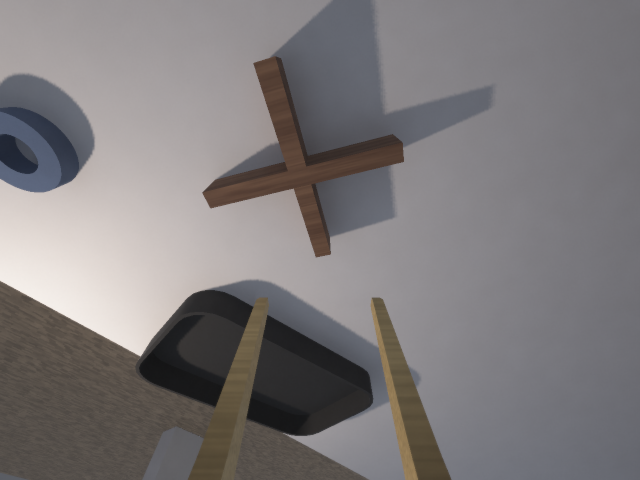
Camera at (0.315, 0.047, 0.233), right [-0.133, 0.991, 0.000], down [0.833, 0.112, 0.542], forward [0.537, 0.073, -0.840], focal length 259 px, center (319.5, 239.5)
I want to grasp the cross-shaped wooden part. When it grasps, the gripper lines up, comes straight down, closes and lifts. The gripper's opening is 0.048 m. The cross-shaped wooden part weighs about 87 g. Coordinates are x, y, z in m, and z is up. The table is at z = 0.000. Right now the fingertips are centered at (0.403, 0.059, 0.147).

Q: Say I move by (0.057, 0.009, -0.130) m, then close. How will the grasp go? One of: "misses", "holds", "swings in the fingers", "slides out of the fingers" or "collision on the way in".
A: holds

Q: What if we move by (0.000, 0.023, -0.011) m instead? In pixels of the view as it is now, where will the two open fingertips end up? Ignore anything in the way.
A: (316, 289) and (410, 289)

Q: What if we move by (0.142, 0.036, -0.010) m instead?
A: (310, 421) and (370, 421)

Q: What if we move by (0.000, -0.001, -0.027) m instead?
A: (275, 265) and (361, 265)

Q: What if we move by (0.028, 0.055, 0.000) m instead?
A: (370, 347) and (458, 347)
